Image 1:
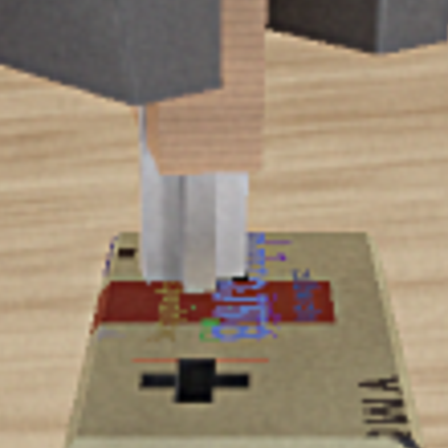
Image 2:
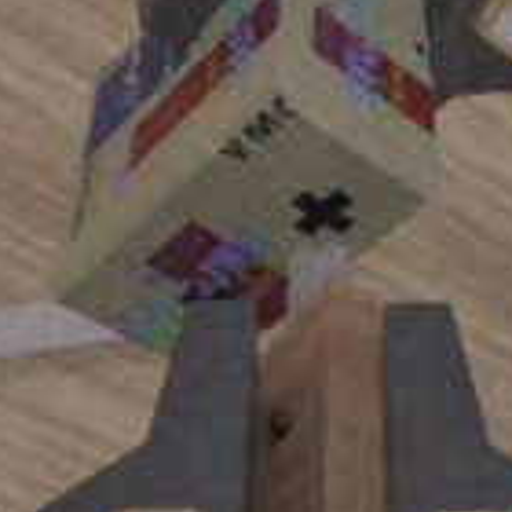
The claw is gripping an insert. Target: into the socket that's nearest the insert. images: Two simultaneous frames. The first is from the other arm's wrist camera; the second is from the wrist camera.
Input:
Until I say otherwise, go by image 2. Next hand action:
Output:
Roll the insert 10 degrees clockwise, as seen from its back end. Then push it straight in.

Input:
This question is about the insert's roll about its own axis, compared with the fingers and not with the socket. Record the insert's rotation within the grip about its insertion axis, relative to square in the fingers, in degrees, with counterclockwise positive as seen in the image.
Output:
-30°

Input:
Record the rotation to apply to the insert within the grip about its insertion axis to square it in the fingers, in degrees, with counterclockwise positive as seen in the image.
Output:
+30°

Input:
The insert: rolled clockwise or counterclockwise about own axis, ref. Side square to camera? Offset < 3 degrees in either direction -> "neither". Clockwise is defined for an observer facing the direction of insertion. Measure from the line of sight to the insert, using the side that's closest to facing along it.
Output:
Clockwise
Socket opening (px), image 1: [194, 380]
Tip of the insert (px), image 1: [193, 274]
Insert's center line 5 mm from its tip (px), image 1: [192, 190]
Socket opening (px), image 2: [323, 213]
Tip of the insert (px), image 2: [322, 263]
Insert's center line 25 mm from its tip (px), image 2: [314, 491]
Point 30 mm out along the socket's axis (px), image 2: [318, 475]
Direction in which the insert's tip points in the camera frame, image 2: [0.02, -0.66, 0.75]
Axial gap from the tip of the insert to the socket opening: 6.6 mm
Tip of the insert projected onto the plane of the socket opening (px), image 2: [323, 213]
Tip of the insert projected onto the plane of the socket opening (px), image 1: [194, 380]
